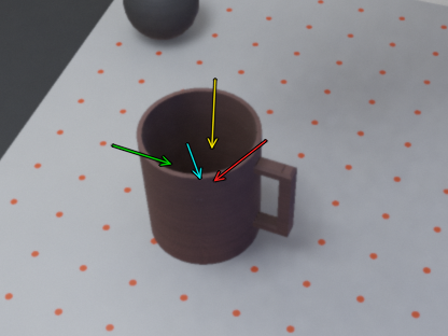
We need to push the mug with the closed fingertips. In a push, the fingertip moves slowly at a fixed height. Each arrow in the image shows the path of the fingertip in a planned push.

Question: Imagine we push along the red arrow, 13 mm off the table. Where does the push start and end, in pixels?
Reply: From [265, 140] to [214, 180]

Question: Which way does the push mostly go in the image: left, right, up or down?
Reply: left

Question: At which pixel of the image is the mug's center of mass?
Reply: [210, 187]

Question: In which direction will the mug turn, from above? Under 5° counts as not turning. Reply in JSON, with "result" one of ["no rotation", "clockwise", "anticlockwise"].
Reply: {"result": "anticlockwise"}
